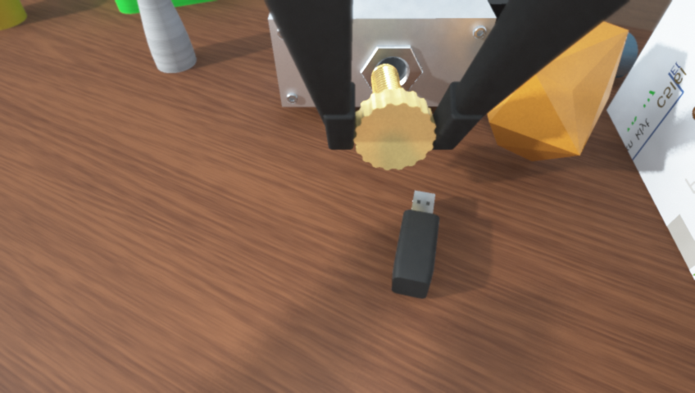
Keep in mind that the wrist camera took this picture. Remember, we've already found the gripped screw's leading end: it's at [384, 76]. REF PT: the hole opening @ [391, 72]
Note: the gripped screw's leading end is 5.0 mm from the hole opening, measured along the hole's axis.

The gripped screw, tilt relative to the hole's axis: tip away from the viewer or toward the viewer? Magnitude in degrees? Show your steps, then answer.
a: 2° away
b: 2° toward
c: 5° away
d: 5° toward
If it were straight, the gripped screw would be seen about 33° from end-on
It's seen about 28° from end-on
Its tail end leans 33 - 28 = 5° toward the viewer, so its tip points away from the viewer
=> c
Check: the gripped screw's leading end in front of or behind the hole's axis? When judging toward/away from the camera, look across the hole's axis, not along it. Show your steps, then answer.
Tip at [384, 76], hole at [391, 72]
Gap along the axis ≈ 5.0 mm
Pushed straight in, it lands at [383, 69]
Its miss has a component of 4.1 px toward the viewer
Scale that way ≈ 2.0 px/mm
Offset = 4.1 / 2.0 = 2.0 mm
=> in front
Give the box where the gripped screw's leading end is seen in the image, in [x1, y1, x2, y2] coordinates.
[371, 63, 398, 88]
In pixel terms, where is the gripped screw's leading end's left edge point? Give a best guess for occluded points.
[371, 78]
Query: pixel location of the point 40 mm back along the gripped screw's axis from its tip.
[393, 130]
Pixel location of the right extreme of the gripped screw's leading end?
[397, 74]
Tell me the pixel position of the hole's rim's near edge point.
[390, 59]
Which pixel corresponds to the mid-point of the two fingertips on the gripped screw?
[391, 134]
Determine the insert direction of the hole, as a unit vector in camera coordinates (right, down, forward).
[0.00, -0.76, 0.65]
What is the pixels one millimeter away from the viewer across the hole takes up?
2.0
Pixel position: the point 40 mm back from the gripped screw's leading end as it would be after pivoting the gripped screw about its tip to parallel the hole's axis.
[391, 137]
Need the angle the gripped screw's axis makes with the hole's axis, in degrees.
5°
